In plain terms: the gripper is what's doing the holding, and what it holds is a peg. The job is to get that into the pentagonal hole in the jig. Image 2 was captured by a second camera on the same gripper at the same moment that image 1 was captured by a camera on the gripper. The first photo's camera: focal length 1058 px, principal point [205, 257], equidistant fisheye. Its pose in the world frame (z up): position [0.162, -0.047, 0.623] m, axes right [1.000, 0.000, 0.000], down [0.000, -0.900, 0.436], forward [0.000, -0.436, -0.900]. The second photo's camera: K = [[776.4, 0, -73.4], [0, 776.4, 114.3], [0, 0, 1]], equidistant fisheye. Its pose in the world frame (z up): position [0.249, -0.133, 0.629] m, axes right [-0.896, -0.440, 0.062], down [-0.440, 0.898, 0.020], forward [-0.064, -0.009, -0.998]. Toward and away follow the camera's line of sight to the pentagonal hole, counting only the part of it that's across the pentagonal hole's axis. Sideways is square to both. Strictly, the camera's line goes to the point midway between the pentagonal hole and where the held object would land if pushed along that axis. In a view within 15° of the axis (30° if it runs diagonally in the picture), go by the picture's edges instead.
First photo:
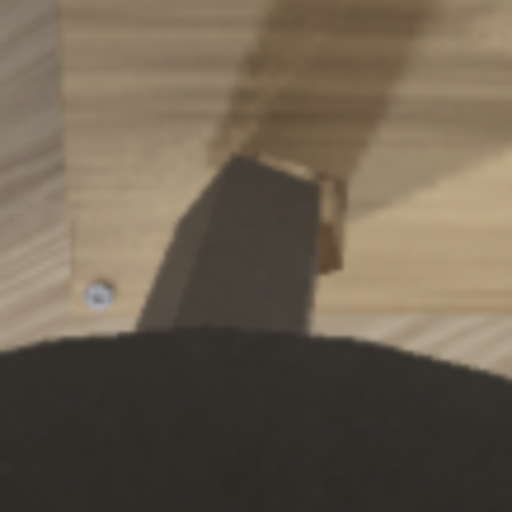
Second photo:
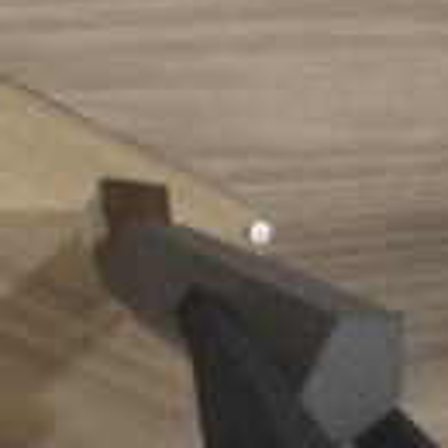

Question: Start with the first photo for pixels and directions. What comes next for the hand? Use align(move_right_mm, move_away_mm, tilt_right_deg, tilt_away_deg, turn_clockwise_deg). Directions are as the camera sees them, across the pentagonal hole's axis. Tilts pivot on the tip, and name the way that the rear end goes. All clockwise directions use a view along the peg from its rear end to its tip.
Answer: align(4.2, 6.7, 8, 1, 0)
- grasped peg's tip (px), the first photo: [257, 223]
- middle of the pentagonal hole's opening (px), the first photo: [279, 225]
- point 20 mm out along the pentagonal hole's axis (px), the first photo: [286, 272]
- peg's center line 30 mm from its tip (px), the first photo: [236, 303]
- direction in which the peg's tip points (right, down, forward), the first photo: [0.15, -0.44, 0.89]
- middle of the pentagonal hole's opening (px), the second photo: [126, 229]
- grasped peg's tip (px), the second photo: [148, 267]
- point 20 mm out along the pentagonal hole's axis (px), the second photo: [152, 242]
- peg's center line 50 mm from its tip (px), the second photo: [263, 331]
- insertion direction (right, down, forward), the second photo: [-0.06, -0.02, 1.00]
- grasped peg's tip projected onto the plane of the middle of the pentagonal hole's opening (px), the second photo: [132, 257]
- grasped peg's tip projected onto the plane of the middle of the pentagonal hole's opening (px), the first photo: [254, 197]
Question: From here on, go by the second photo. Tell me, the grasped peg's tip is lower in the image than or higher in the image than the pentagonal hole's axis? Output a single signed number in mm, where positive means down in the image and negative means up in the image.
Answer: +5.6
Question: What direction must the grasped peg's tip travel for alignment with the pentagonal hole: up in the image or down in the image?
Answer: up
